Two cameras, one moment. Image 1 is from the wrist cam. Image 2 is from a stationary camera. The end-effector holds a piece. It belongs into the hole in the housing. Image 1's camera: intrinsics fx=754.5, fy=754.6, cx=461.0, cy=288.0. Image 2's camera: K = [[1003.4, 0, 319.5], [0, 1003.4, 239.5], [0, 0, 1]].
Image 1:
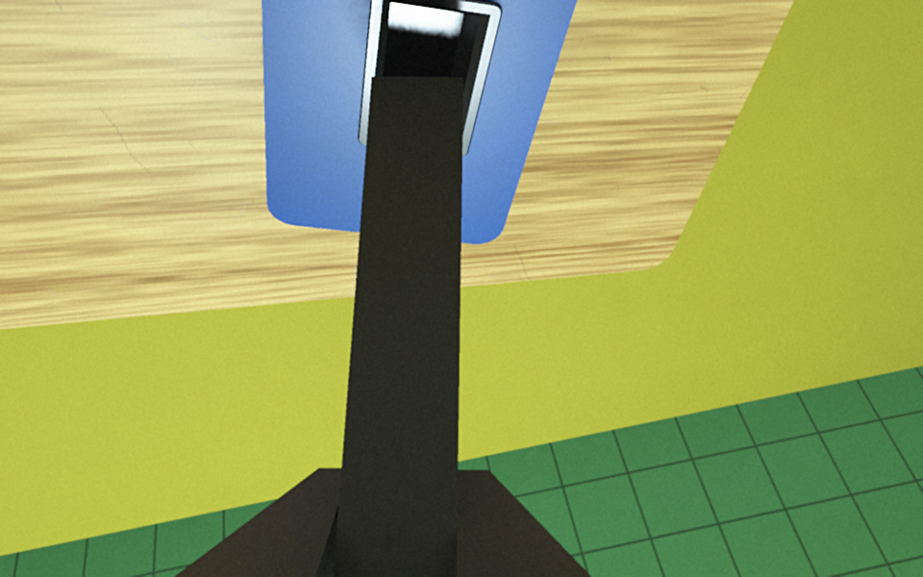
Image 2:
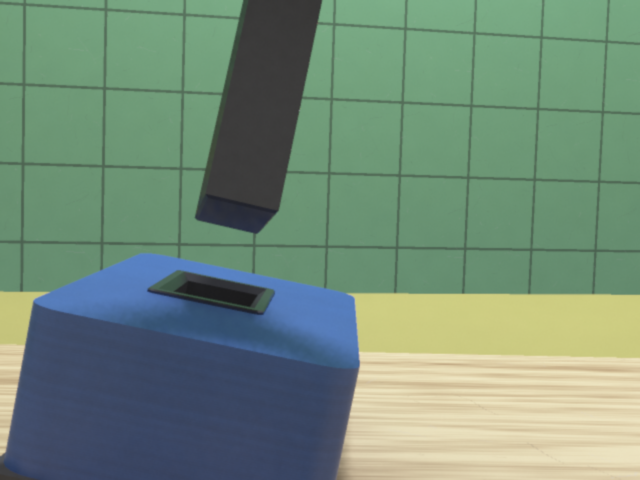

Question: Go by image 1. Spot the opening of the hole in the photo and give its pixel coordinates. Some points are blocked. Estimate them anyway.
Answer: (424, 81)
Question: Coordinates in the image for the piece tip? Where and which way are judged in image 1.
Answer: (421, 125)
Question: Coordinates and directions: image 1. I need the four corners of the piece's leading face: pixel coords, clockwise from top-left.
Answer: (375, 76), (459, 77), (459, 166), (389, 165)
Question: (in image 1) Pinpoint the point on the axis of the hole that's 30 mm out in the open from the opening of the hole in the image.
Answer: (424, 166)
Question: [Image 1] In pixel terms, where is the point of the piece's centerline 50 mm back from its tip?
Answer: (412, 339)
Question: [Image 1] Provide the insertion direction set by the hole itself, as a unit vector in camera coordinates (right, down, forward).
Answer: [-0.03, -0.78, 0.63]
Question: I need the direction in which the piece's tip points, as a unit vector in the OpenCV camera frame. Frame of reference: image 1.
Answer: [0.01, -0.91, 0.41]
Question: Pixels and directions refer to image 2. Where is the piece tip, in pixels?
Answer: (233, 217)
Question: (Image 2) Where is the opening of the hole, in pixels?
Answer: (216, 288)
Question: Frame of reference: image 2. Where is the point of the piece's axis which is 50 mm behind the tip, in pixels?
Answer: (272, 38)
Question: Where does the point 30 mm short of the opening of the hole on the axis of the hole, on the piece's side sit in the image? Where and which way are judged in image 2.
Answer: (238, 176)
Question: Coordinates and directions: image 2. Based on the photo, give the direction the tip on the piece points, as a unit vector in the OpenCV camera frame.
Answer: [-0.19, 0.96, -0.19]
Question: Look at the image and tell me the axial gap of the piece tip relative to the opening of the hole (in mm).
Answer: 19.6 mm
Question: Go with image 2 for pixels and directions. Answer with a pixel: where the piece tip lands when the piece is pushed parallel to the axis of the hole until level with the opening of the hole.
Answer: (219, 290)
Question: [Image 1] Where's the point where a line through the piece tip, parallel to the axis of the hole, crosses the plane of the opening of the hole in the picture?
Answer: (421, 72)
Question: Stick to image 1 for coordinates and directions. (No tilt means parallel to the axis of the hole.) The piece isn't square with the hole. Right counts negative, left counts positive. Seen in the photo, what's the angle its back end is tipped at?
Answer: 2°
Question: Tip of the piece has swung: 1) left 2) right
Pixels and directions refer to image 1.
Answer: 2
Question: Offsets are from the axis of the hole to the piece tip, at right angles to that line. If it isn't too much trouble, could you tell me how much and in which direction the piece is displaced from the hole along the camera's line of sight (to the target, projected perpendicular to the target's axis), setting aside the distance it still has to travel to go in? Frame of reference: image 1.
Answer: 2.5 mm toward the camera
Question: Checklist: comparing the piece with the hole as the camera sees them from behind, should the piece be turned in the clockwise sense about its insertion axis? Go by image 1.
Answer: Yes
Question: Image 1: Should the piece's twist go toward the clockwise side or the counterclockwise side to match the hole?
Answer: clockwise
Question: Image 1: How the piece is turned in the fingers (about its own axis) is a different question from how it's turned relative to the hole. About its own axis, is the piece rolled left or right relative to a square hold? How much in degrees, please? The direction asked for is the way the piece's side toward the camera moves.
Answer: 0 degrees
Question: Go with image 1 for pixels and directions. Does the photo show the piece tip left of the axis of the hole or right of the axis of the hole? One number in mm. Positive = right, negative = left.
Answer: -0.7
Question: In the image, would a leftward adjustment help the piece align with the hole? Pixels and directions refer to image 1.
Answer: No
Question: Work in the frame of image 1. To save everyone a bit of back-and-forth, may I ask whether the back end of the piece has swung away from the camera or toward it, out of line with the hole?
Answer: Away
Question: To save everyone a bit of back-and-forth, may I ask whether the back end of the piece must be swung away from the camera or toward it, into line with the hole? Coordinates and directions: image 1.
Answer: Toward
